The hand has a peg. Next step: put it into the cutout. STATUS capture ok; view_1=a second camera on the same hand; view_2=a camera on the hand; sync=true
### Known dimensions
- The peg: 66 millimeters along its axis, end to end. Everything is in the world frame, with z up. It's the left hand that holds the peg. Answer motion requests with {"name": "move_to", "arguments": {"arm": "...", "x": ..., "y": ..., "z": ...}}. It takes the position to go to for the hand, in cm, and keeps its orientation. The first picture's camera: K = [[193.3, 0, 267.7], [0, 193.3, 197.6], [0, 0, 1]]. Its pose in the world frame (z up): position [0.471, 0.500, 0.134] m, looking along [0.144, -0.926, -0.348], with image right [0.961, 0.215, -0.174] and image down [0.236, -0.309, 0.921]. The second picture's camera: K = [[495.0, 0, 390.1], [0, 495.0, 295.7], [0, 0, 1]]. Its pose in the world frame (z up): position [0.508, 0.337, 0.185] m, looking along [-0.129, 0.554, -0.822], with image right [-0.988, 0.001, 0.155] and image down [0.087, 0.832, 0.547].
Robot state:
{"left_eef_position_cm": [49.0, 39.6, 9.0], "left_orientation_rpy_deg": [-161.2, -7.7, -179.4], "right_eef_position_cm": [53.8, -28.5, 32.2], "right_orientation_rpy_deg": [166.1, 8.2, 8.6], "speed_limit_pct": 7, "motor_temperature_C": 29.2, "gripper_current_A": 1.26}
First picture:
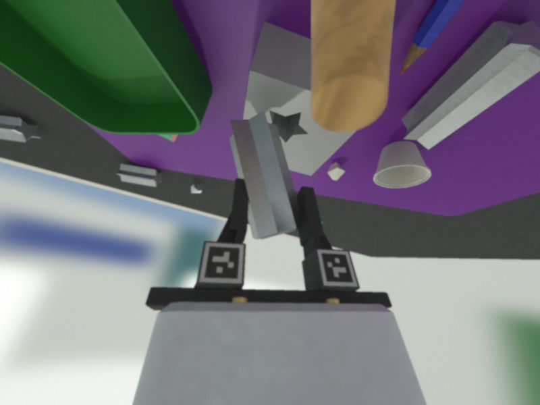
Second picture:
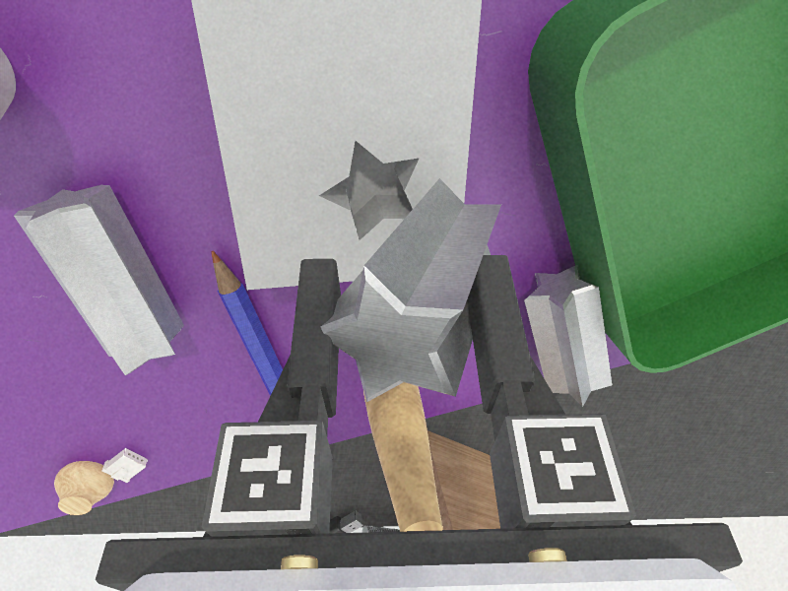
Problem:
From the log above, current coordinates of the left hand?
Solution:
[49.0, 39.6, 9.0]
